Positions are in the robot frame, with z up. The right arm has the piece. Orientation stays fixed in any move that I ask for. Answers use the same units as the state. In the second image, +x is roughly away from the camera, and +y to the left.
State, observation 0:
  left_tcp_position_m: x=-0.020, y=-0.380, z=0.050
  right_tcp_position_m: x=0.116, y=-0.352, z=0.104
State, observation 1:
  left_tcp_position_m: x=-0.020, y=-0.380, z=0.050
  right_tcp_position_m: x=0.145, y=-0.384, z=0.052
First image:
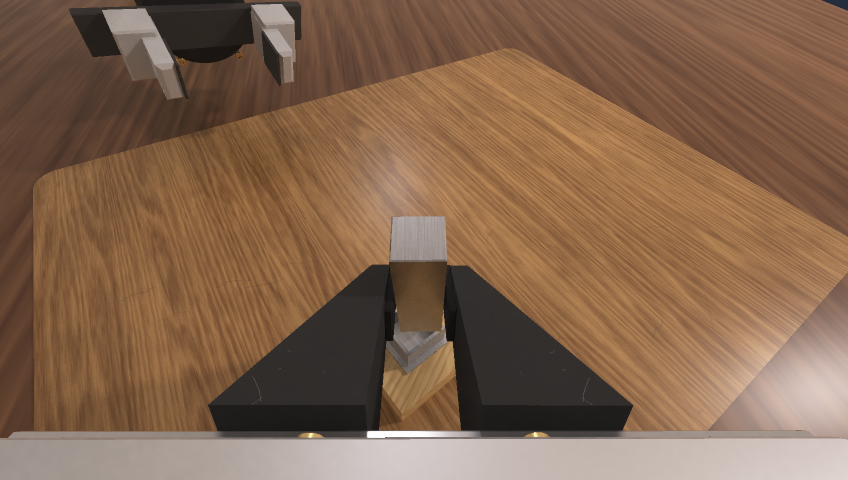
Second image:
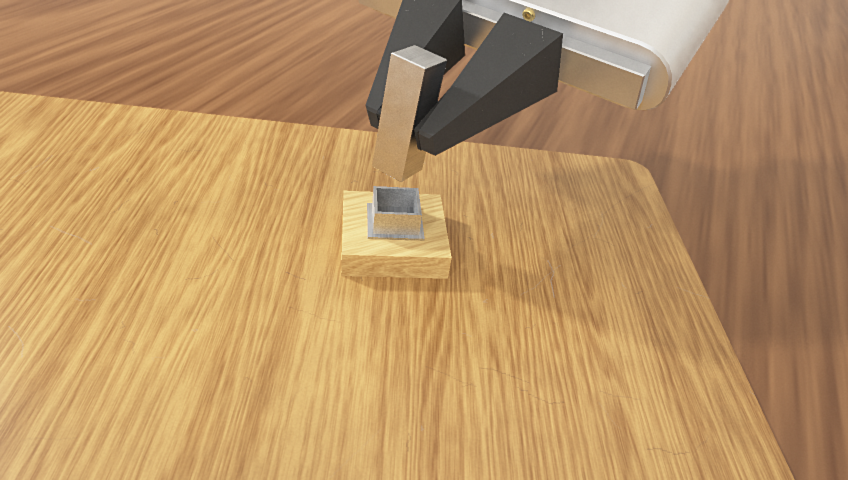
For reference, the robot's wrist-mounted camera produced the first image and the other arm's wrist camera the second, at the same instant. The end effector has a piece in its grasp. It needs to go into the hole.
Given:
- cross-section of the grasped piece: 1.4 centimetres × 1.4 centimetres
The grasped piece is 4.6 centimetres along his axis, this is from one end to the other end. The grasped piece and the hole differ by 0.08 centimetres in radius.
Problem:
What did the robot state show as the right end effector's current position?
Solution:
x=0.145, y=-0.384, z=0.052
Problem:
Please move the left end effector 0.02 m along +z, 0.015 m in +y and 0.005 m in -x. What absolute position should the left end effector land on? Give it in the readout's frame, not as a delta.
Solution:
x=-0.025, y=-0.365, z=0.070
